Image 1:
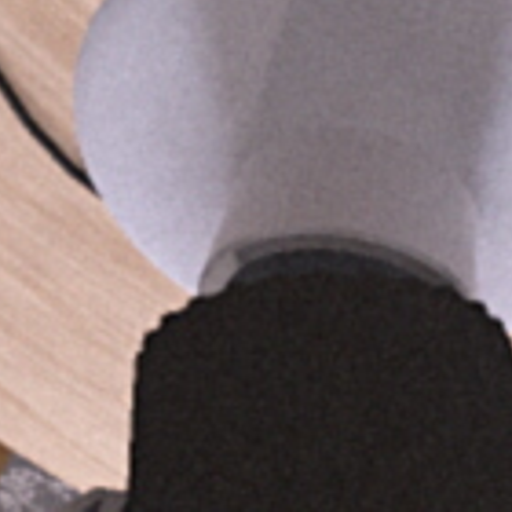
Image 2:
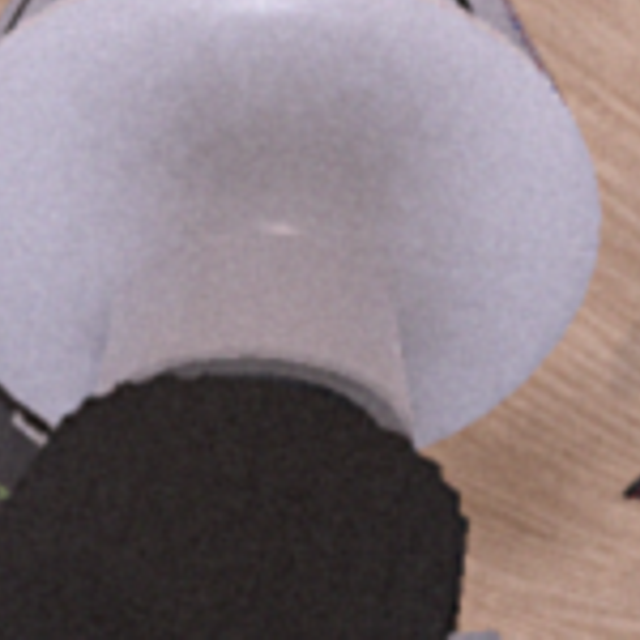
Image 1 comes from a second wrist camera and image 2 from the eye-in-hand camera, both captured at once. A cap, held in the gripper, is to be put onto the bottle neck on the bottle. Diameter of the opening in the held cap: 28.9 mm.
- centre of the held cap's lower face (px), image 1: (326, 379)
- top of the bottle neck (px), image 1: (335, 324)
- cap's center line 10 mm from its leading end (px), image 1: (339, 467)
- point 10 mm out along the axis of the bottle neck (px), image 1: (323, 400)
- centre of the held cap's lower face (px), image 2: (249, 518)
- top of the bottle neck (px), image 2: (250, 456)
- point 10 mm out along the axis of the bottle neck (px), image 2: (248, 544)
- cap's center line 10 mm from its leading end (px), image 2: (216, 607)
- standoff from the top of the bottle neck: 7 mm
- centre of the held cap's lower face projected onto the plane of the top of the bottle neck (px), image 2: (251, 456)
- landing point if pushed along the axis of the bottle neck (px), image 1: (335, 324)
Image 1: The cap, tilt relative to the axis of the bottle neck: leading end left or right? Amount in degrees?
left, 12.7°
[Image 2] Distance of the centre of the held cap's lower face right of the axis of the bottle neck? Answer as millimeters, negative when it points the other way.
0
